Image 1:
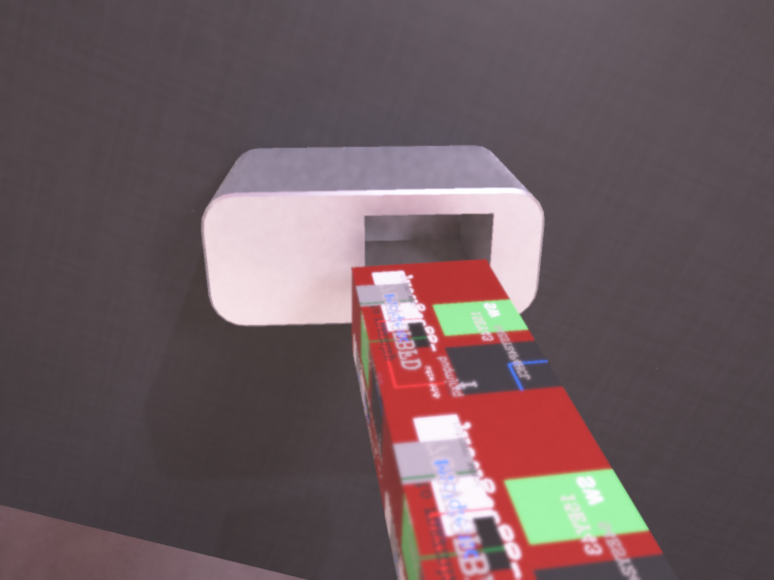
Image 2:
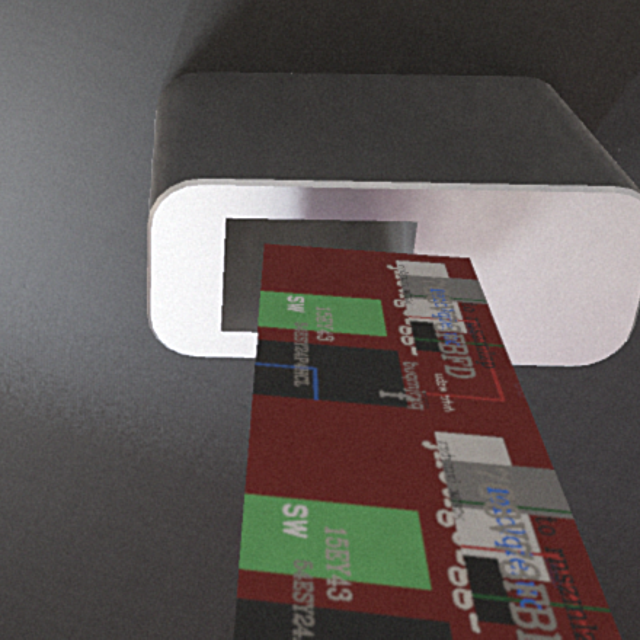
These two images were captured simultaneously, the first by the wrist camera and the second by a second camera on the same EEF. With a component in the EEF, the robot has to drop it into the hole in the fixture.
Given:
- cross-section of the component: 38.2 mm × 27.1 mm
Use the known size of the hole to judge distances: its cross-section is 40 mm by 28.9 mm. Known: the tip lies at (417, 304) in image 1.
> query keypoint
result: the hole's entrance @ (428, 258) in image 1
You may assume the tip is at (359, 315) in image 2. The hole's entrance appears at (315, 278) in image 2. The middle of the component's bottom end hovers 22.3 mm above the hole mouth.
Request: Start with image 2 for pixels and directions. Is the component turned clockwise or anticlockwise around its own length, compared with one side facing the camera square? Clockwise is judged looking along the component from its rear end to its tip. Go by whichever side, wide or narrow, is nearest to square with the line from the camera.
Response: clockwise

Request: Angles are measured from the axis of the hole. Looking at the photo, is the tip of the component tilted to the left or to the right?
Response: To the right.

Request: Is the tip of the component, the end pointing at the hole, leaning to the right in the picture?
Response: Yes

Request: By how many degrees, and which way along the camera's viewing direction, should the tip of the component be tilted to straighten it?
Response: 9° toward the camera

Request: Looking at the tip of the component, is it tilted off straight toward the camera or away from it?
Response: Away

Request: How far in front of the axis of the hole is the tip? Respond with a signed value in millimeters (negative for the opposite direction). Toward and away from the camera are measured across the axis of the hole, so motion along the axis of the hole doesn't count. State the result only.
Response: 4

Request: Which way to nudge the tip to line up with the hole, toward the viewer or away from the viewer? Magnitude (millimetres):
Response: away, 4 mm
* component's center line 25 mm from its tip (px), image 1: (436, 355)
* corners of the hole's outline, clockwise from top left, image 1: (364, 215), (494, 213), (488, 298), (365, 301)
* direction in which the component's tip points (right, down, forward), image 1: [-0.15, -0.51, 0.85]
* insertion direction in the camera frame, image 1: [-0.05, -0.40, 0.92]
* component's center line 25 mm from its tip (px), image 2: (367, 378)
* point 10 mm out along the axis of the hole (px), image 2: (321, 303)
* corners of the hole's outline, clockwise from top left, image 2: (225, 217), (417, 221), (401, 336), (220, 331)
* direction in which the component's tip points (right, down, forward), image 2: [0.15, -0.34, 0.93]
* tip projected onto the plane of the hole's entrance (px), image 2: (344, 257)
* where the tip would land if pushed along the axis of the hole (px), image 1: (410, 274)
